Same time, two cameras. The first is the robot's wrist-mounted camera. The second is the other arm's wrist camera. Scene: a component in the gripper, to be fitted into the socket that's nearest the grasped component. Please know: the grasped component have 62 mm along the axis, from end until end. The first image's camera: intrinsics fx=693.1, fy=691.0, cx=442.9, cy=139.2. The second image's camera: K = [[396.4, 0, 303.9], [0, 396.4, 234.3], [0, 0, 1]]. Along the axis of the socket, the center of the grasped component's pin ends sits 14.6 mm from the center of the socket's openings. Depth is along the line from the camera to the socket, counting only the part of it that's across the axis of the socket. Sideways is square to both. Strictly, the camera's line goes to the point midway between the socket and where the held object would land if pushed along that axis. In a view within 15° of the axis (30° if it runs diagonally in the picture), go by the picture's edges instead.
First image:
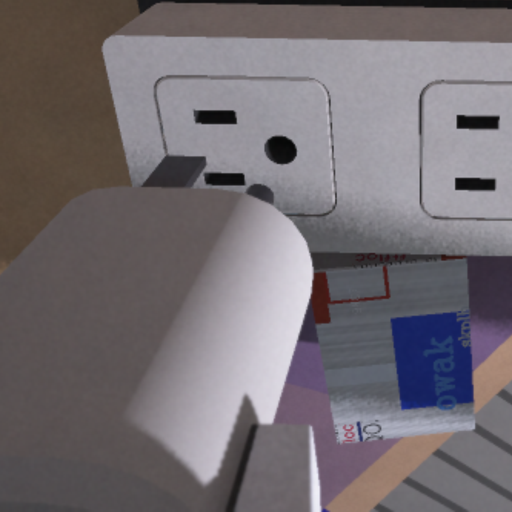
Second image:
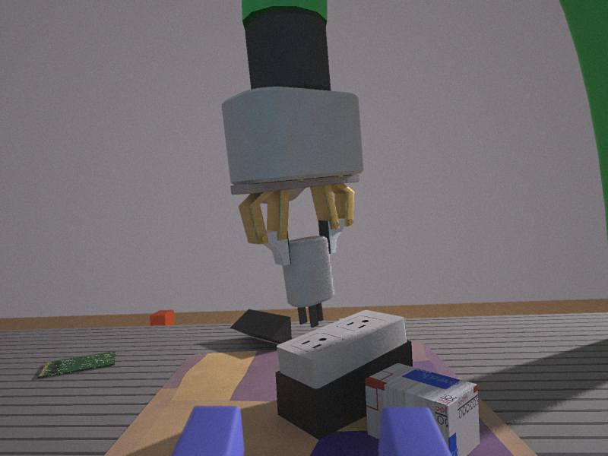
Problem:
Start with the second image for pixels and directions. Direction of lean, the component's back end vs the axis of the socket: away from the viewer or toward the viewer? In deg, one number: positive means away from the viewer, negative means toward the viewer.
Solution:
0
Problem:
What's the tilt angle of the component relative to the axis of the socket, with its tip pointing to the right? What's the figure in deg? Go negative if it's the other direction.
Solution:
0
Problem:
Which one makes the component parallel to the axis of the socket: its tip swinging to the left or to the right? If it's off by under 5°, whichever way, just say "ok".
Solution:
ok
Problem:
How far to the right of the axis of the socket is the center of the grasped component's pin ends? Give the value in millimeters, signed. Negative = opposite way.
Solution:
+0.3
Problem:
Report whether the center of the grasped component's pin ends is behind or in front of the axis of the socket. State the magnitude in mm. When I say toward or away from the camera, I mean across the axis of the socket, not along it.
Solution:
In front, 0.4 mm
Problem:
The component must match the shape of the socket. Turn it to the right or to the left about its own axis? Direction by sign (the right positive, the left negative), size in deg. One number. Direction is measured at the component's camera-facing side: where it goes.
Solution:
0
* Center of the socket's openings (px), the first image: (248, 149)
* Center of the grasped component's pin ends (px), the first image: (224, 193)
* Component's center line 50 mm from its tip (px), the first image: (69, 459)
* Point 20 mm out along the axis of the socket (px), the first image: (213, 209)
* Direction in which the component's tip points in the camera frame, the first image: [0.02, -0.45, 0.89]
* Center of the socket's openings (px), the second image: (316, 342)
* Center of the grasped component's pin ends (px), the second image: (314, 322)
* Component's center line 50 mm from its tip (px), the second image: (305, 255)
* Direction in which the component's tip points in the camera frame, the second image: [0.13, 0.99, 0.10]
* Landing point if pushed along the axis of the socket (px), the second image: (317, 342)
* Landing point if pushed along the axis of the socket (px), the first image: (248, 152)
